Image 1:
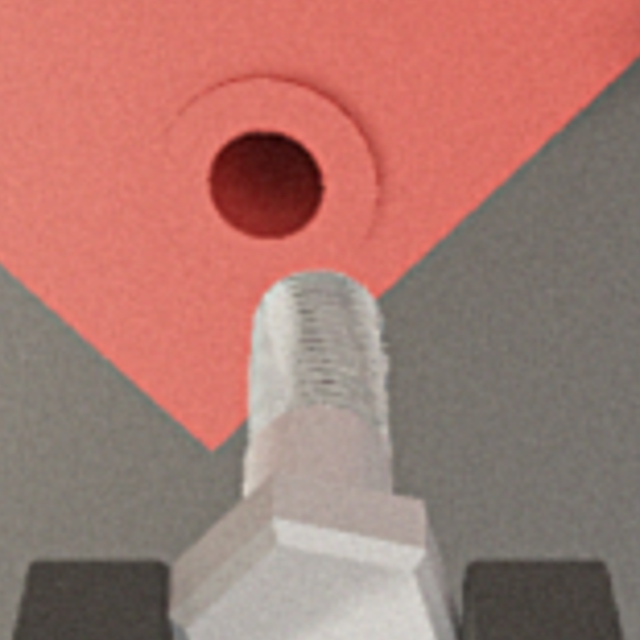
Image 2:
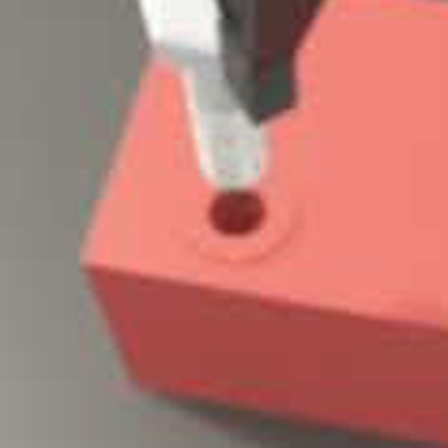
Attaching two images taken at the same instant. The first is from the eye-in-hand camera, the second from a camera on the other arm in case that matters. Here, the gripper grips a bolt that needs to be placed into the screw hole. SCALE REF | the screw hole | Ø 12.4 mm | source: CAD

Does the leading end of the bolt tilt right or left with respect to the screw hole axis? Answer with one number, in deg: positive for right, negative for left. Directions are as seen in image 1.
-8
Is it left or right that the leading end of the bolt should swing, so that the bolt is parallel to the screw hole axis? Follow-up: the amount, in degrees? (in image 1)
right, 8 degrees
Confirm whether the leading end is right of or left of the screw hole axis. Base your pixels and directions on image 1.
right
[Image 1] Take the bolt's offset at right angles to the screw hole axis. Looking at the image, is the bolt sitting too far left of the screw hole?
No
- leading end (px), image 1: (318, 325)
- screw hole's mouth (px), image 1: (266, 185)
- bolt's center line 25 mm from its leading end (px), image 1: (318, 460)
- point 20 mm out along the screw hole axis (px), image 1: (232, 260)
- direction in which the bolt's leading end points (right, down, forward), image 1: [0.00, -0.39, 0.92]
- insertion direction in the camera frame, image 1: [0.14, -0.37, 0.92]
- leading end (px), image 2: (234, 160)
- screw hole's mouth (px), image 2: (237, 211)
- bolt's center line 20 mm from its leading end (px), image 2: (224, 103)
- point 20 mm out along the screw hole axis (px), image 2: (223, 152)
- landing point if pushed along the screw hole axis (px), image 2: (253, 250)
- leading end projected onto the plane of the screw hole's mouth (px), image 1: (359, 202)
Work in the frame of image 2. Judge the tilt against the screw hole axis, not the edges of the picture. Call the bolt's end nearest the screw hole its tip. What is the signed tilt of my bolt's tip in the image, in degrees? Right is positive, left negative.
-2°
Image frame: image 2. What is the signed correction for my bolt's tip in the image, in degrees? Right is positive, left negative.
2°
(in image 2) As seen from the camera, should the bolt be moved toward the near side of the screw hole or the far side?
far
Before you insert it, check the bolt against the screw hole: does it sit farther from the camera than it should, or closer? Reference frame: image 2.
Closer
